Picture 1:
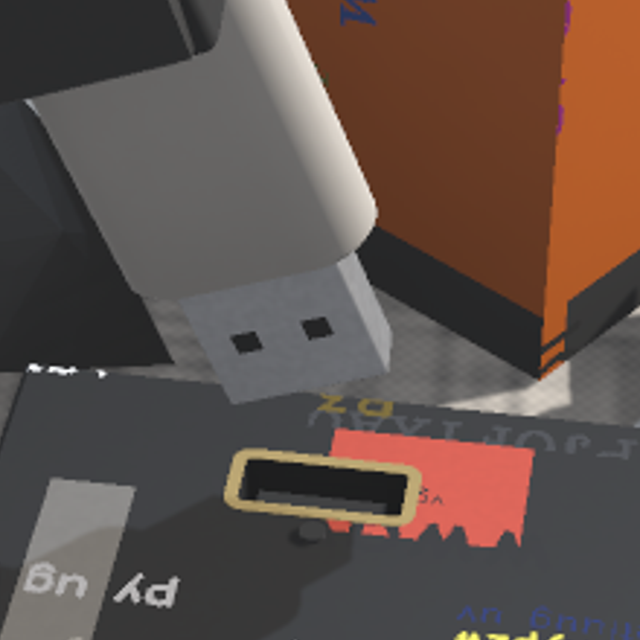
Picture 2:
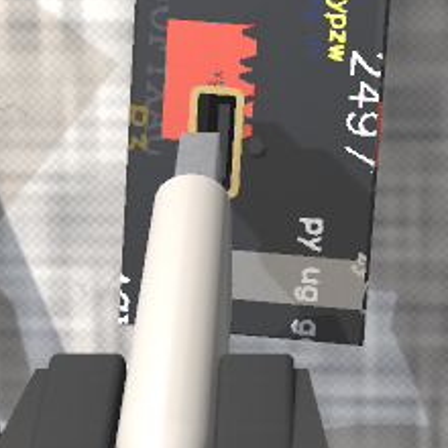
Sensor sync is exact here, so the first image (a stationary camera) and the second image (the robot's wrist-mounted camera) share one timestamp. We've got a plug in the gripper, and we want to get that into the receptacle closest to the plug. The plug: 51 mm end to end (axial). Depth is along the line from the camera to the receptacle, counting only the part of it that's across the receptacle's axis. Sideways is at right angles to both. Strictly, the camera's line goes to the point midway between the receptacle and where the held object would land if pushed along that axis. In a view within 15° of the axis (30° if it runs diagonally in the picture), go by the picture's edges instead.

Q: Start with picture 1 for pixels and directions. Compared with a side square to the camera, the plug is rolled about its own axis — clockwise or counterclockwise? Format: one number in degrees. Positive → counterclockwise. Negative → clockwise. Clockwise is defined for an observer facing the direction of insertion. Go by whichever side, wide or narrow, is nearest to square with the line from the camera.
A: -22
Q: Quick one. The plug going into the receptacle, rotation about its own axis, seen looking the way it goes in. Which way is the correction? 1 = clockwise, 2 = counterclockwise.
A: 1
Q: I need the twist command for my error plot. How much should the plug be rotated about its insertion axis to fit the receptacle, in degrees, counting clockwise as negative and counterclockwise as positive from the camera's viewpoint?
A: -3°
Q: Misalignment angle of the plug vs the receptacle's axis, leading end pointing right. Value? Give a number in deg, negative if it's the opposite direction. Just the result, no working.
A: 20
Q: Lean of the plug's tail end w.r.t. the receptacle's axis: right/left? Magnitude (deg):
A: Left, 20°
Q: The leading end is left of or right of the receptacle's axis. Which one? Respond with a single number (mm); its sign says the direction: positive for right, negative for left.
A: -1
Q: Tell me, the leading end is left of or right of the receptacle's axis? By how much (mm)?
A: Left, 1 mm
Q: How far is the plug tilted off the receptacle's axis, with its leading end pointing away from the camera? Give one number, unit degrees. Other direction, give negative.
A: 2
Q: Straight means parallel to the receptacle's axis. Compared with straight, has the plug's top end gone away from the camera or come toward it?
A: Toward
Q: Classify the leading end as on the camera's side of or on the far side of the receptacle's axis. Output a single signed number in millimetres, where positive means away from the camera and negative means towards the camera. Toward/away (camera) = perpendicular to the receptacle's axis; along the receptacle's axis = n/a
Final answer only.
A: 0
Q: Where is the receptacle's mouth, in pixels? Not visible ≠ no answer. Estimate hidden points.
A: (323, 487)
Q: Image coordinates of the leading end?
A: (312, 370)
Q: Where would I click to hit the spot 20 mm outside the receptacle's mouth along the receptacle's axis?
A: (325, 275)
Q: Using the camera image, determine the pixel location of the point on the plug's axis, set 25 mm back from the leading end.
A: (184, 107)
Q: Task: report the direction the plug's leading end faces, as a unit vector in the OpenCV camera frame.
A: [0.33, 0.67, 0.66]
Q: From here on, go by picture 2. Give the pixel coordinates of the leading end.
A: (201, 174)
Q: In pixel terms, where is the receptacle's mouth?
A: (214, 142)
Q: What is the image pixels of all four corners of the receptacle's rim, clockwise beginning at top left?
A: (198, 92), (236, 95), (230, 191), (192, 188)
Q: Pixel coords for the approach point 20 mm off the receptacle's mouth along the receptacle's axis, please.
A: (191, 189)
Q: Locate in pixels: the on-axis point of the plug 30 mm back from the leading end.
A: (181, 368)
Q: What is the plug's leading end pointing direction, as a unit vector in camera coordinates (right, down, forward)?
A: [0.00, -0.45, 0.89]
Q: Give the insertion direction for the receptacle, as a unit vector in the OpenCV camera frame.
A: [0.06, -0.12, 0.99]
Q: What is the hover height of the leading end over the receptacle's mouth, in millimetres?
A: 11 mm
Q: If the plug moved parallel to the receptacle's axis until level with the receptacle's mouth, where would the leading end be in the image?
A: (213, 148)
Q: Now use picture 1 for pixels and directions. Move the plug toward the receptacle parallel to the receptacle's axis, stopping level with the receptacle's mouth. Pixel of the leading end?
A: (311, 485)
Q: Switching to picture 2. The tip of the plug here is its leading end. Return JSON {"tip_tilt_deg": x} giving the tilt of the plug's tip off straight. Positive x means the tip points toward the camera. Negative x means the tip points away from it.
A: {"tip_tilt_deg": 17}
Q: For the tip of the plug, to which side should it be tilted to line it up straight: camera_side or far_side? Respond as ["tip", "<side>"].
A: ["tip", "far_side"]
